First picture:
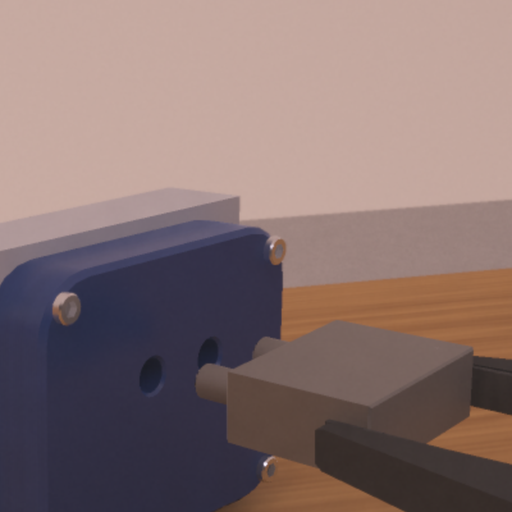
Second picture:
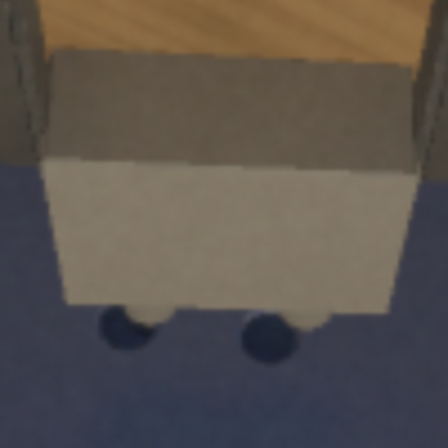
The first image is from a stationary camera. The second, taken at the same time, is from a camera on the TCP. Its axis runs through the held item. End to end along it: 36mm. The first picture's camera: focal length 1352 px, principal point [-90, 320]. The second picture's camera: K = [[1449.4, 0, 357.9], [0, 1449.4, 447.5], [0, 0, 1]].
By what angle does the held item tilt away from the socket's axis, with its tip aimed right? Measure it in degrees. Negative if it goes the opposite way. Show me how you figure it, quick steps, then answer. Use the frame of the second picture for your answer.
Tip at [228, 304]
30 mm back along its center line: [232, 151]
If it were straight, that would be at [237, 155]
The difference has a component of 5.3 px left
At about 10.69 px/mm, that's 5.3 / 10.69 = 0.5 mm
Its rear end leans asin(0.5 / 30) = 1° that way, so its tip points right
So: 1
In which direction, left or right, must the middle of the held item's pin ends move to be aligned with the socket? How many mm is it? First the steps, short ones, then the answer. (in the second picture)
Tip at [228, 304], socket at [198, 328]
Gap along the axis ≈ 13.9 mm
Pushed straight in, it lands at [224, 357]
Its miss has a component of 27.1 px right
Scale that way ≈ 8.23 px/mm
Offset = 27.1 / 8.23 = 3.3 mm
So: left, 3.3 mm
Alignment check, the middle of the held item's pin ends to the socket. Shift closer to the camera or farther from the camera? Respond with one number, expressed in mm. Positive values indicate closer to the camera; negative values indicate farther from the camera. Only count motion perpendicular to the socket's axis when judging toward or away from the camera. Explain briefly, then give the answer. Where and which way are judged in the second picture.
The second picture: tip at [228, 304], socket at [198, 328]
The first picture: tip at [232, 366], socket at [182, 366]
Let g be the gap along the axis, d the offset away from the second picture's camera, and s the offset to the right in the second picture
s ≈ 3.3 mm
In the second picture it looks 2.8 mm out along the axis: 0.45 g + 0.89 d - 0.02 s = 2.8
In the first picture it looks 8.6 mm out along the axis: 0.81 g + 0.23 d - 0.53 s = 8.6
Solving: g = 13.9 mm, d = -3.8 mm
So: -3.8
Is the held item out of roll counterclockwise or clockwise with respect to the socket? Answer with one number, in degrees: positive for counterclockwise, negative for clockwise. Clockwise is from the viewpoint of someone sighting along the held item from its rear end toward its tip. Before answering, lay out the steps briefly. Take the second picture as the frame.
Across its tip, its midline runs from [123, 300] to [331, 307]
Matched to the socket, that would run from [123, 295] to [331, 313]
So it's rolled about 4° counterclockwise
So: 4
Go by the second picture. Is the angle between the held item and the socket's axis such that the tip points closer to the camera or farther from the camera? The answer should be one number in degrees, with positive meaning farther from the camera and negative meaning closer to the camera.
-1
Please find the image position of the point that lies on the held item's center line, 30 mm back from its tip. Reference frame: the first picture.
[386, 403]
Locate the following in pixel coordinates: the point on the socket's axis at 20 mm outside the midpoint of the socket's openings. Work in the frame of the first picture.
[272, 387]
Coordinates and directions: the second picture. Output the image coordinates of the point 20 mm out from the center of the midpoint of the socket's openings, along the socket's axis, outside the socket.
[200, 246]
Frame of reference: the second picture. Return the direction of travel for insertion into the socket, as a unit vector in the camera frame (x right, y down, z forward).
[-0.11, 0.38, 0.92]
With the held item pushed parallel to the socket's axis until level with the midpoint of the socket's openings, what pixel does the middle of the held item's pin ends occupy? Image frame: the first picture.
[171, 351]
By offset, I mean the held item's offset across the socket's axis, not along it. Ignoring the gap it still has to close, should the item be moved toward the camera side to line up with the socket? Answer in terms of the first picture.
No
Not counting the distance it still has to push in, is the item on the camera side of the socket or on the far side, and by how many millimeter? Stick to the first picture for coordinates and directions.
On the camera side, 4.5 mm.
